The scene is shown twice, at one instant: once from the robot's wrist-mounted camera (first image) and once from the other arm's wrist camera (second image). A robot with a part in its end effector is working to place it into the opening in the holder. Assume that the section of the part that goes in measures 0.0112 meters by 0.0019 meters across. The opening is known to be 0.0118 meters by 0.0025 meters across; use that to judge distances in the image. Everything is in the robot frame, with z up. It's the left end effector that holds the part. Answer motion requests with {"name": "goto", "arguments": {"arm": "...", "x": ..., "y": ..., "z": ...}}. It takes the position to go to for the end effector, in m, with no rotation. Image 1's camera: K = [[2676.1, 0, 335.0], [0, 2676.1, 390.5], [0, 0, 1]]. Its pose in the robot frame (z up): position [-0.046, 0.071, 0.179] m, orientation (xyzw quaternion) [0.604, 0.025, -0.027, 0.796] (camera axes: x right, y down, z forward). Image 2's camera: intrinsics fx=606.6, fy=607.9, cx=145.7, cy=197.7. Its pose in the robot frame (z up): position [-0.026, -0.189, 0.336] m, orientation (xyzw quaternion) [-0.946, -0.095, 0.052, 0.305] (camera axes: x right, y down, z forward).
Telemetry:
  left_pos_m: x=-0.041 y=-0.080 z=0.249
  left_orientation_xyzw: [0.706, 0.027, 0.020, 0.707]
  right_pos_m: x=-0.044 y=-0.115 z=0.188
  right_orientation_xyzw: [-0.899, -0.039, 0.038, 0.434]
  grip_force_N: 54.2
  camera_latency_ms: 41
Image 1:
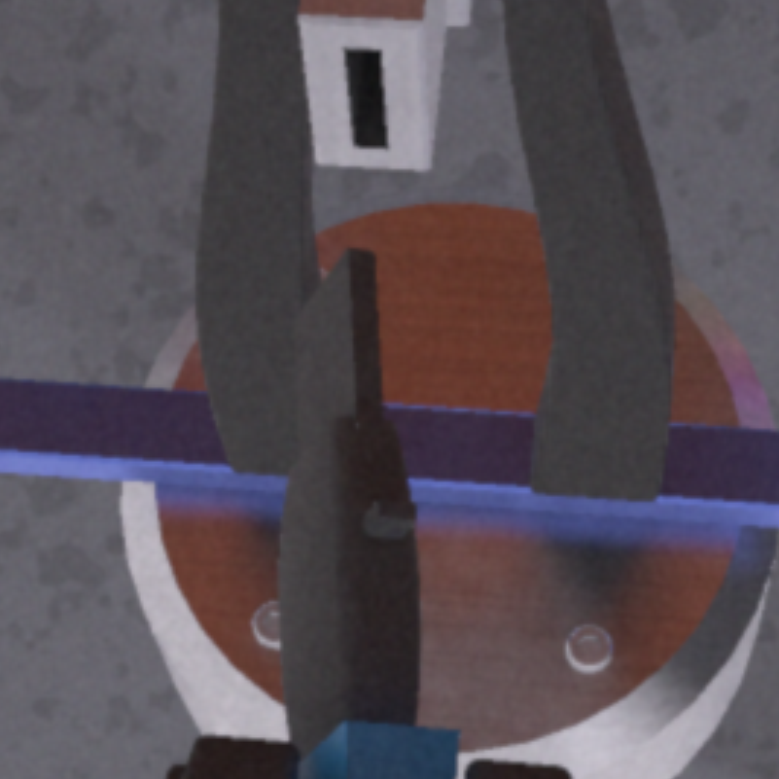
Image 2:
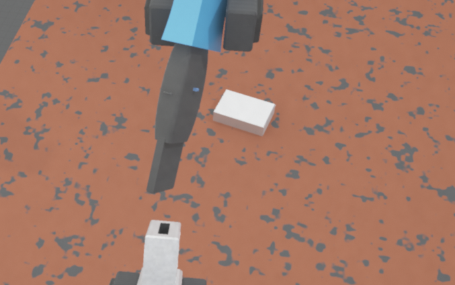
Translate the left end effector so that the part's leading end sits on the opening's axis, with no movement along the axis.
{"name": "goto", "arguments": {"arm": "left", "x": -0.040, "y": -0.075, "z": 0.245}}

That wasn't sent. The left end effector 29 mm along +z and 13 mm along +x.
{"name": "goto", "arguments": {"arm": "left", "x": -0.028, "y": -0.080, "z": 0.278}}
